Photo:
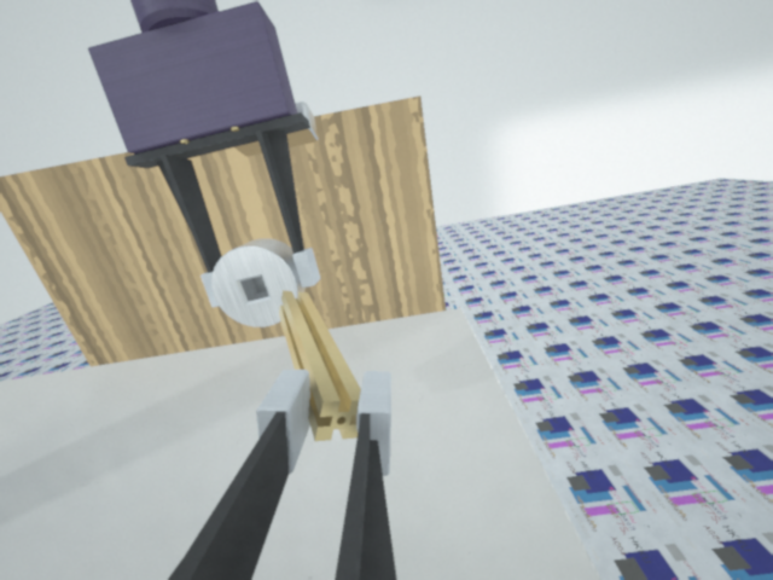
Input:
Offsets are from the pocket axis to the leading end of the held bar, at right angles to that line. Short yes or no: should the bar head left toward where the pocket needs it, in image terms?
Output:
Yes

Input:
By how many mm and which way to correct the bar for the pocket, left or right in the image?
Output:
34 mm left

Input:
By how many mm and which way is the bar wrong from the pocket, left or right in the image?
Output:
34 mm right

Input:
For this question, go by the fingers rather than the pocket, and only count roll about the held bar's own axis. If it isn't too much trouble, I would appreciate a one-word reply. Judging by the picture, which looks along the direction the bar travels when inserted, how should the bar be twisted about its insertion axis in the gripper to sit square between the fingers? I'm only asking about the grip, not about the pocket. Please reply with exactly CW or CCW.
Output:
CCW

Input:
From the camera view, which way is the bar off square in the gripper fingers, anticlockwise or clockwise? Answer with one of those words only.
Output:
clockwise

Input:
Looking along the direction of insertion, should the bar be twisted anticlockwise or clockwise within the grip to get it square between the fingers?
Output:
anticlockwise

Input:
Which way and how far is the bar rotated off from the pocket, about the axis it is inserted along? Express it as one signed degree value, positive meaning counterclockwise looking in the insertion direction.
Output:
-28.1°

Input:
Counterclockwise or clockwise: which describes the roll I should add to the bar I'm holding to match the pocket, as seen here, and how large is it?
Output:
Counterclockwise, 28.1°.

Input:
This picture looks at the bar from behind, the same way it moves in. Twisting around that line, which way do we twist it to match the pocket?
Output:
Counterclockwise.

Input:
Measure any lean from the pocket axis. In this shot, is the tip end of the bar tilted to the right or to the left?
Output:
It's tilted to the left.

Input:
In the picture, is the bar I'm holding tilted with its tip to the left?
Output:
Yes

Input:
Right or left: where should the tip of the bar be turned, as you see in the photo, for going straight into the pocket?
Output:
right

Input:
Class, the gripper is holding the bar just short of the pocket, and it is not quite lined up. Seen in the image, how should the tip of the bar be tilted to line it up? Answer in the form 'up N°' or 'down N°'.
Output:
down 1.7°

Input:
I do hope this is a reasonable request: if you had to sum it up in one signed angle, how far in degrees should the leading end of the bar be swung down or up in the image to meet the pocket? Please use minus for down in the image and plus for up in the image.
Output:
-1.7°

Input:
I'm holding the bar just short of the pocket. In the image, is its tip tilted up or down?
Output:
Up
